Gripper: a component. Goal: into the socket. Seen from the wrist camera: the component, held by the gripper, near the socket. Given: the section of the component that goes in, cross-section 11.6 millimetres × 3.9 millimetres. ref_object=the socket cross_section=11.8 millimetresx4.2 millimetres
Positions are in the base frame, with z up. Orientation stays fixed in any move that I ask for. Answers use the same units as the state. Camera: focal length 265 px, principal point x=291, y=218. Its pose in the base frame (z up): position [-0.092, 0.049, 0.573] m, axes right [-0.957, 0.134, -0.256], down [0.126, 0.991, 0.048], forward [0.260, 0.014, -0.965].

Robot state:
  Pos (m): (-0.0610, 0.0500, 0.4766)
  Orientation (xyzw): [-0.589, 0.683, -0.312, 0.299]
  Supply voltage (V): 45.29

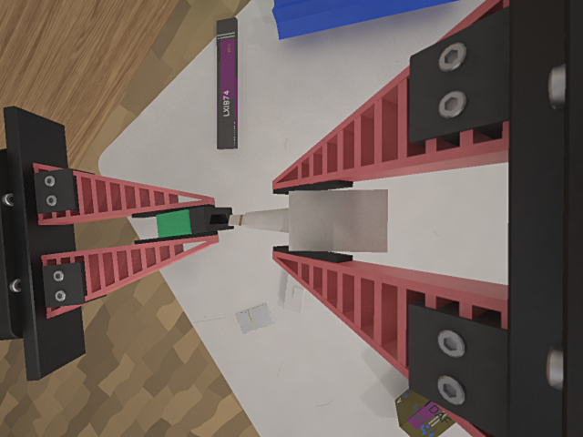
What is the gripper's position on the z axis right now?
0.4766

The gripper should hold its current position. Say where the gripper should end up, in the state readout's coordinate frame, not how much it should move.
(-0.0610, 0.0500, 0.4766)
